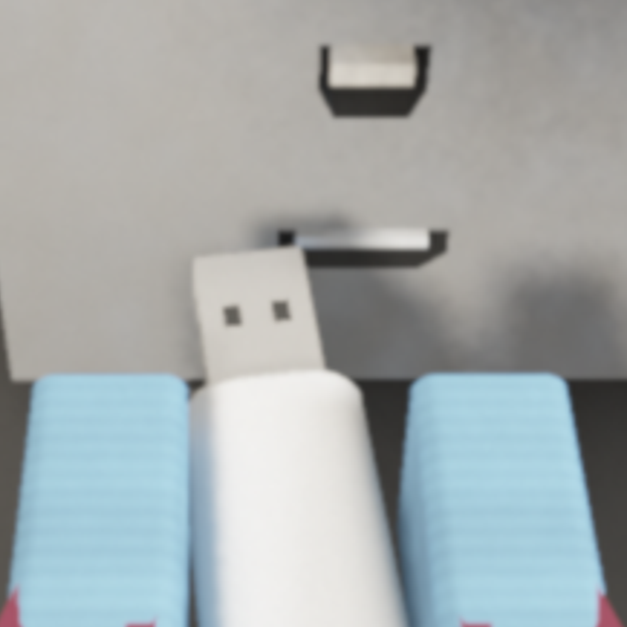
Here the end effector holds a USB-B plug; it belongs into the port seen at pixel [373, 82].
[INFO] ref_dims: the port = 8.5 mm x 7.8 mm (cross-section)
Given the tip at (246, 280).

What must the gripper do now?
Tilt the USB-B plug's back end 7° left and 4° closer to the camera, pivoting on its tip. Shift the USB-B plug 10 mm right and 9 mm closer to the camera. Then push it straight in.
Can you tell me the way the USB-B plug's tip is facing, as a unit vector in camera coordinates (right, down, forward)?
[-0.13, -0.66, 0.74]
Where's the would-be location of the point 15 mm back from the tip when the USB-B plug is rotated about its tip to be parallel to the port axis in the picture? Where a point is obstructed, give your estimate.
(246, 451)
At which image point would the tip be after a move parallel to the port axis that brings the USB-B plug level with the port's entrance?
(245, 169)
